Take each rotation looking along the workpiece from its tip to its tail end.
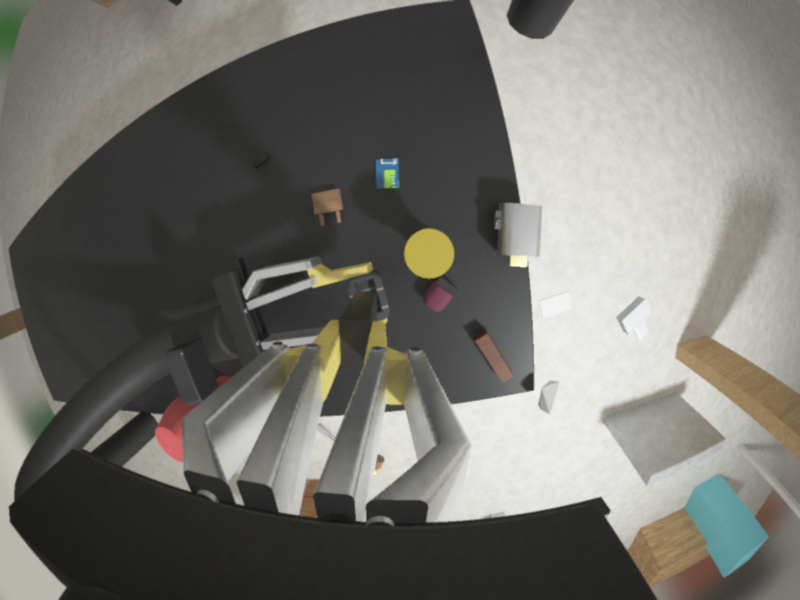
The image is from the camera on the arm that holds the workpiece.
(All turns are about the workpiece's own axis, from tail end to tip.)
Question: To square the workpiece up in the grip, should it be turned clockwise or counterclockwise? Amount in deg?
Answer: counterclockwise, 2 deg
